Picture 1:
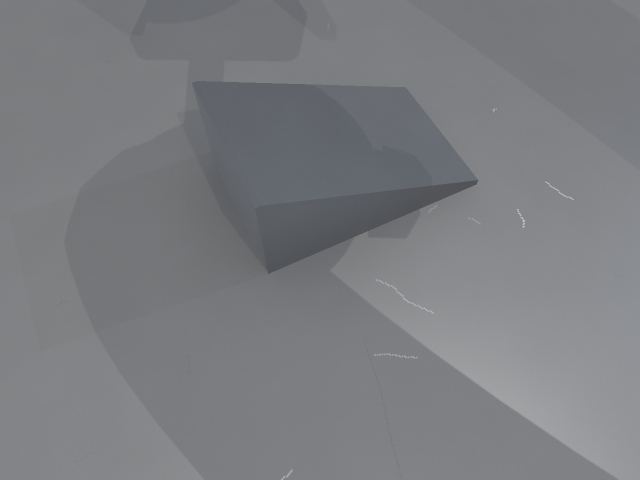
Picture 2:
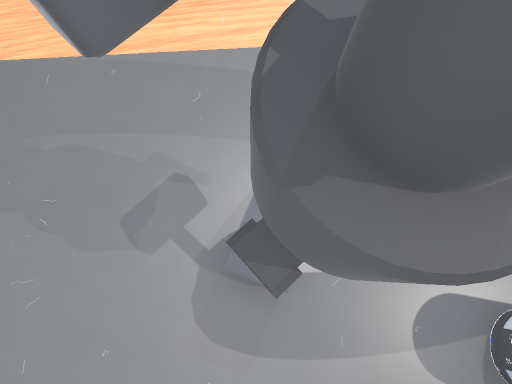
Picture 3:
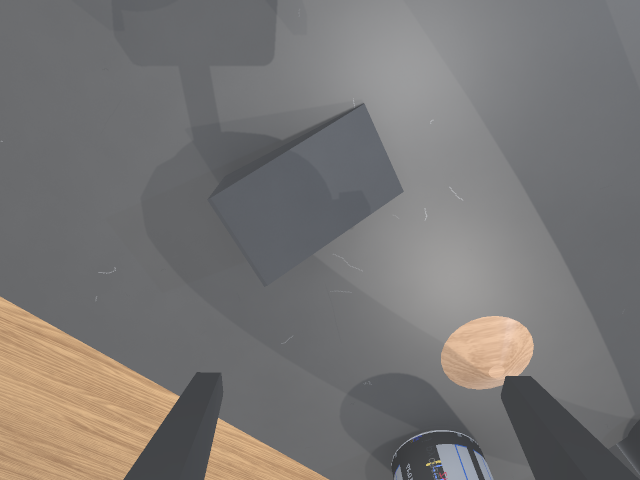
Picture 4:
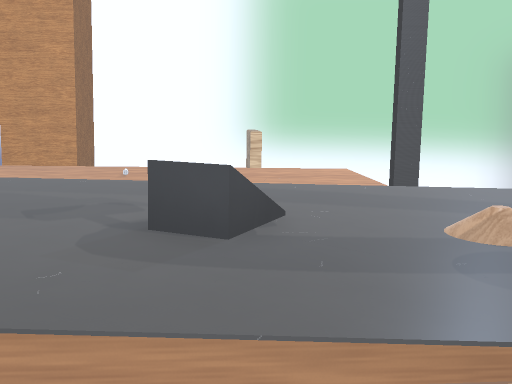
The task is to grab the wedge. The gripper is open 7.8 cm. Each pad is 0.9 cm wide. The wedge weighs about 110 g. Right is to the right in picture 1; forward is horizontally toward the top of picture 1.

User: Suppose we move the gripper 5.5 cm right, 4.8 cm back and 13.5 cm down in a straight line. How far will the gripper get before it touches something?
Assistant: All the way
